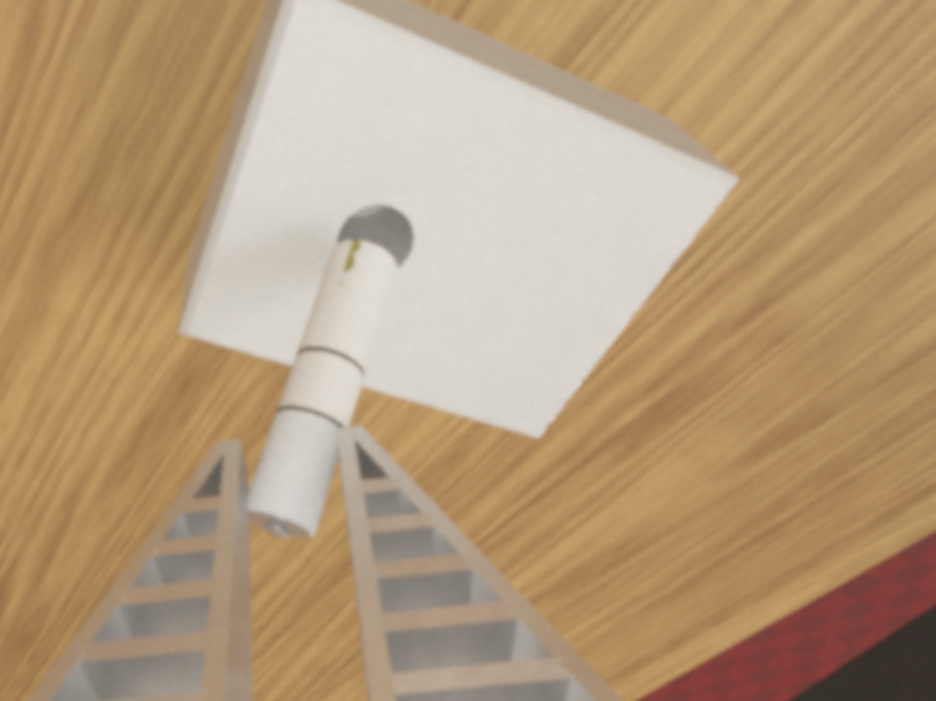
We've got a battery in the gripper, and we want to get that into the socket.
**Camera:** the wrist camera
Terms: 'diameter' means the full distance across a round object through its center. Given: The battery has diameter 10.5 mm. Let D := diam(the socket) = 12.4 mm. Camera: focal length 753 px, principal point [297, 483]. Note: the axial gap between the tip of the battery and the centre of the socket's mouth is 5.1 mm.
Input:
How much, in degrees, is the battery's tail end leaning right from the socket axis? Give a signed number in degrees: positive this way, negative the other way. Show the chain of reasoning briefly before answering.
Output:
Tip at [364, 260]
30 mm back along its center line: [307, 434]
If it were straight, that would be at [389, 374]
The difference has a component of 99.7 px left
At about 7.46 px/mm, that's 99.7 / 7.46 = 13.4 mm
Its tail end leans asin(13.4 / 30) = 27° that way, so its tip points right
Final answer: -27

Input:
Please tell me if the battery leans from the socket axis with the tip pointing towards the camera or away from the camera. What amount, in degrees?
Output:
towards, 24°
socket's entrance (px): [375, 242]
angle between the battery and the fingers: 35°
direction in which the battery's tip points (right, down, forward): [0.30, -0.91, 0.28]
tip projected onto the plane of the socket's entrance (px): [360, 245]
